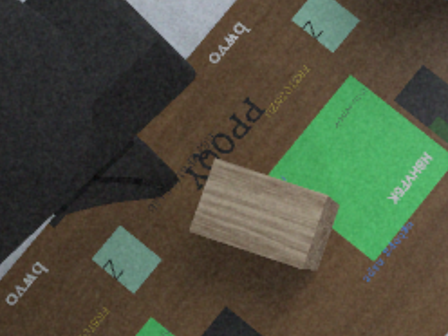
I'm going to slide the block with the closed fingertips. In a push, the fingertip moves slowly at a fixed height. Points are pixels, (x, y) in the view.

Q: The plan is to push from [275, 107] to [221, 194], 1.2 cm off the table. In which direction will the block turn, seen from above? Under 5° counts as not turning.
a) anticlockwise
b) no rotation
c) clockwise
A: a
